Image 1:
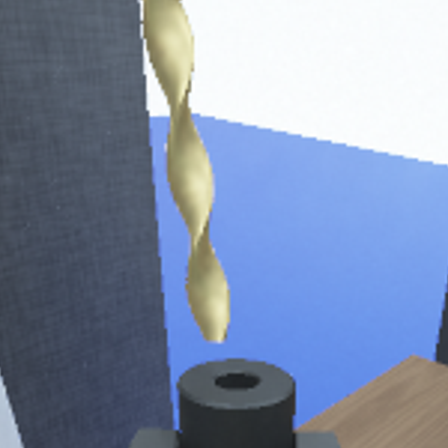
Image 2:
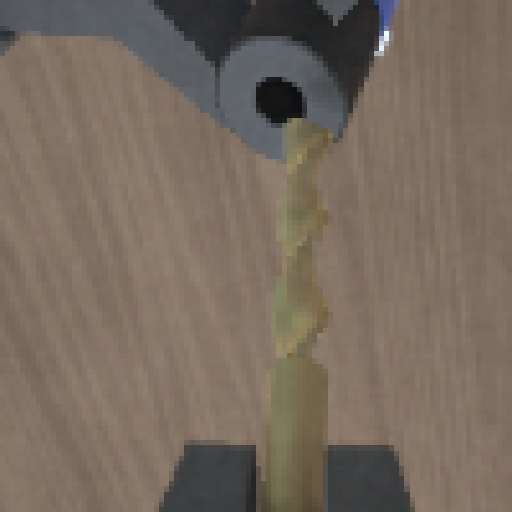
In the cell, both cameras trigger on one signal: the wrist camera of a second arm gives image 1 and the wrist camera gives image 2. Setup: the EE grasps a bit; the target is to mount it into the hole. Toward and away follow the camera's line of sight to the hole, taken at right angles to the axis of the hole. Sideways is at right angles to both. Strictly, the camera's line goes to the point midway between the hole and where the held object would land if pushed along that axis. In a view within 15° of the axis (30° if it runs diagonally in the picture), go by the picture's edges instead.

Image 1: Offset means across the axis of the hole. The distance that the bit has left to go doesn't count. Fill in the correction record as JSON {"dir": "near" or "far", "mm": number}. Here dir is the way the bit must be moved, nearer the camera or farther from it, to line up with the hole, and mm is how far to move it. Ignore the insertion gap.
{"dir": "near", "mm": 3}
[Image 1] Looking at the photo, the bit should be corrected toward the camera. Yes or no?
Yes
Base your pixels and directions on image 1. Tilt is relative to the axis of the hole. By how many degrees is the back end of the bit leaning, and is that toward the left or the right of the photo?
7°, toward the left.
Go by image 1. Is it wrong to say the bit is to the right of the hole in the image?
Yes
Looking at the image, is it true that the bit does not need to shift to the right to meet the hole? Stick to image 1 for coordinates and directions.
No
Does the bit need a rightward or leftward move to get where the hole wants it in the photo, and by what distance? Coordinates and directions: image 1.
Rightward, 2 mm
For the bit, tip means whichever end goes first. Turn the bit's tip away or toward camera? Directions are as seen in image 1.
away
